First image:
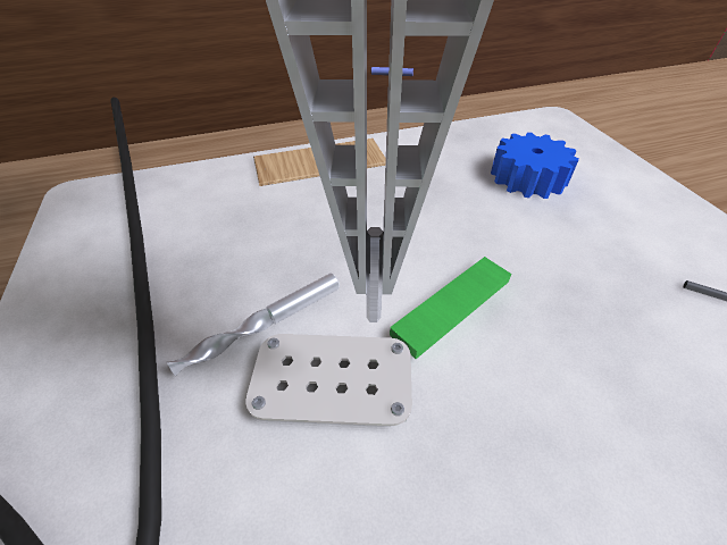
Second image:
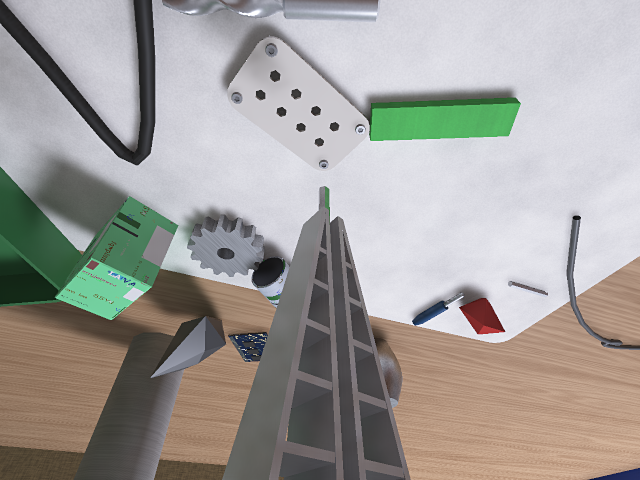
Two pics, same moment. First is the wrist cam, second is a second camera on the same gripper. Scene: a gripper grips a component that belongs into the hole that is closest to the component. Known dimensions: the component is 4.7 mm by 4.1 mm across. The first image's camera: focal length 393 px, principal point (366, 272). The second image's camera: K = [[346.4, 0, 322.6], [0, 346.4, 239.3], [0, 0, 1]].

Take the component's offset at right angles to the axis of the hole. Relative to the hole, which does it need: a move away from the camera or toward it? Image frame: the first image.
toward
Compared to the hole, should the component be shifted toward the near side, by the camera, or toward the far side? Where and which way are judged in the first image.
Toward the near side, 3.1 mm.
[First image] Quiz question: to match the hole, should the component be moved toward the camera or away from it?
Toward it
